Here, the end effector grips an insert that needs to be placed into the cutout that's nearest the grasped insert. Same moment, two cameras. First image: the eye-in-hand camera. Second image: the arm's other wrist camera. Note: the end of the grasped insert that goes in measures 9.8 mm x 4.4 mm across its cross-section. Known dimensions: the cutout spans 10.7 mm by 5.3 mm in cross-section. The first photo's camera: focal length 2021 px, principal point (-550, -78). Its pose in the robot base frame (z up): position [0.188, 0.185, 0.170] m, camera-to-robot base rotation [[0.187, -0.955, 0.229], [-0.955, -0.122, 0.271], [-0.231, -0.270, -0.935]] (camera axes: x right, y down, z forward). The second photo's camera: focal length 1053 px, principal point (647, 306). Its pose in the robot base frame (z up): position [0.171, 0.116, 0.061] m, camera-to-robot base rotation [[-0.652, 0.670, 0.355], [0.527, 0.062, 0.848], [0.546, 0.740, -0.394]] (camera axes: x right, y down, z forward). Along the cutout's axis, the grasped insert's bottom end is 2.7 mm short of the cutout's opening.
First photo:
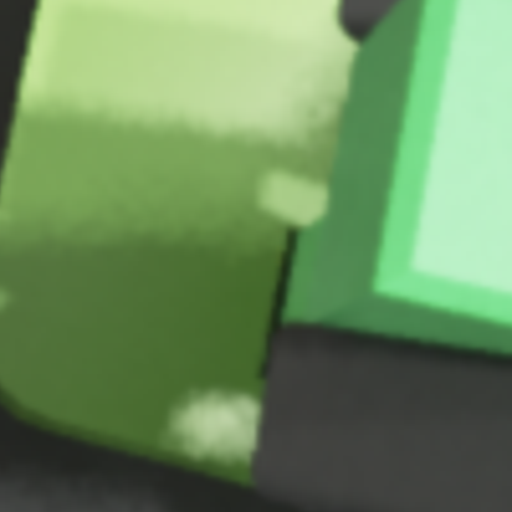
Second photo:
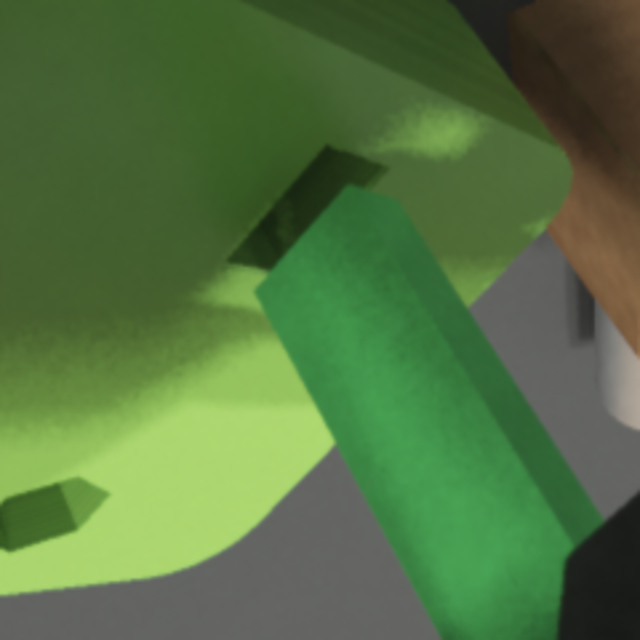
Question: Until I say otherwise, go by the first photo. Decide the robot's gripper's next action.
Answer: It's lined up and straight, so guide it straight in.

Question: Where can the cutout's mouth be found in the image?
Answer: (314, 311)

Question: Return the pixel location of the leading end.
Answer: (320, 309)

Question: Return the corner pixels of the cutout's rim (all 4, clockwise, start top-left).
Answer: (288, 226), (368, 245), (341, 397), (259, 376)

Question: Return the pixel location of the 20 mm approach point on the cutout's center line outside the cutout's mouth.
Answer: (370, 281)

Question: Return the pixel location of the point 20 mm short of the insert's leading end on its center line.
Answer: (379, 278)

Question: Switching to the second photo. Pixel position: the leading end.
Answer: (325, 245)

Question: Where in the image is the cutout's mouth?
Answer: (306, 216)

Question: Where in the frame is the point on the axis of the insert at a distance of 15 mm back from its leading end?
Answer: (435, 429)

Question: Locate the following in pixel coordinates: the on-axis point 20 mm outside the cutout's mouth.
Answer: (452, 461)

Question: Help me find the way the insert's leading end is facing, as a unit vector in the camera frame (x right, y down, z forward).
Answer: [-0.54, -0.74, 0.39]

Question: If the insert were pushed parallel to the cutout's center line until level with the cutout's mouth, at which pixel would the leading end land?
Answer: (308, 214)

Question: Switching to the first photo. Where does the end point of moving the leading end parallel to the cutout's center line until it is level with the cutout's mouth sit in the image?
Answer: (314, 313)
